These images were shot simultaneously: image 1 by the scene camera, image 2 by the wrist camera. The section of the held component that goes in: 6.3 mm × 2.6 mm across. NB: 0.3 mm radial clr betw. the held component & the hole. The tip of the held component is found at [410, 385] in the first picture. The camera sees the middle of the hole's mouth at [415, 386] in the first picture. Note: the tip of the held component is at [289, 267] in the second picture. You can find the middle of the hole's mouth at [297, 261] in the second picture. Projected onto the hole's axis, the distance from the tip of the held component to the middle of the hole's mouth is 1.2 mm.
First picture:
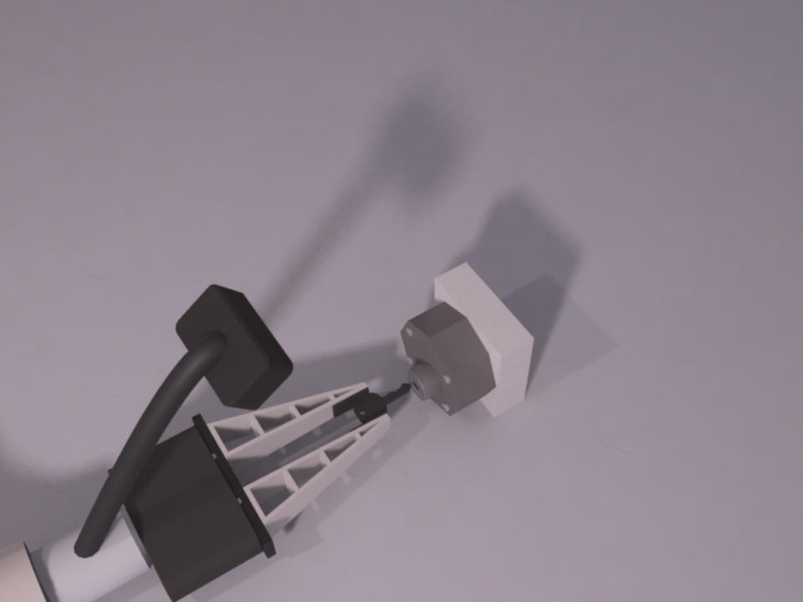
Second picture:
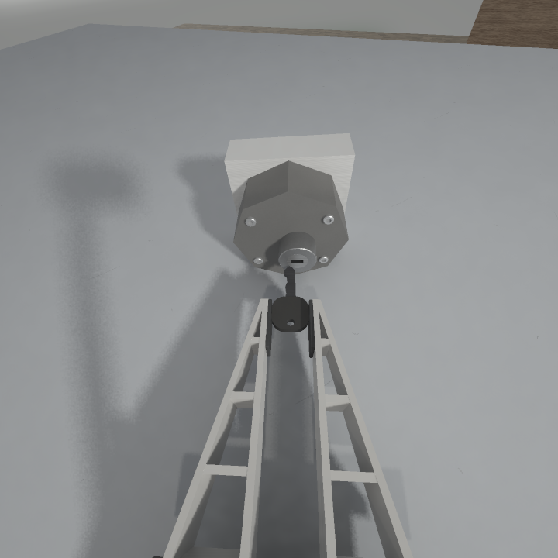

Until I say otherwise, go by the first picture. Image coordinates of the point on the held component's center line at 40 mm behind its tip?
[357, 415]

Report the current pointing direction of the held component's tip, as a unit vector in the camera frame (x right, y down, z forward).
[0.83, -0.45, 0.32]

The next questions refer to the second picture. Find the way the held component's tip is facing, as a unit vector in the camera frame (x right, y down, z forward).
[0.02, -0.82, 0.58]

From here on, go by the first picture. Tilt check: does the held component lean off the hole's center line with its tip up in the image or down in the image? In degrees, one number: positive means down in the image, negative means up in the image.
-1

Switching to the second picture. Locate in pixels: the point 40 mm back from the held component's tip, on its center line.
[290, 330]

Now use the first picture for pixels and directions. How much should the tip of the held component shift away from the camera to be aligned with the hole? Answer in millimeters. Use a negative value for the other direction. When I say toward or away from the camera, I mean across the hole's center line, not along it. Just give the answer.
-6.2

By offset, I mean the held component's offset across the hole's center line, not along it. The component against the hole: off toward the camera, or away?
away

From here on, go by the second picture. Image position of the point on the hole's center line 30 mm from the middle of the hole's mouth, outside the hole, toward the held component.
[298, 306]

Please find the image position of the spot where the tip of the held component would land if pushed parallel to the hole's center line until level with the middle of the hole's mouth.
[289, 266]

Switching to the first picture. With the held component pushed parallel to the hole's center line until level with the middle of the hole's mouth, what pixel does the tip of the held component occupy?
[411, 384]

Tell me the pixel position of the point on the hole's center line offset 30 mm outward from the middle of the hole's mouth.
[375, 408]

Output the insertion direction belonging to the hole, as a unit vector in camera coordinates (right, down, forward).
[0.84, -0.44, 0.31]

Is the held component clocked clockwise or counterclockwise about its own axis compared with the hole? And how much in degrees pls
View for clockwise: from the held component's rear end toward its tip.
Unclear from this view: somewhere between 19° clockwise and 10° counterclockwise. A closer look or another angle would help.
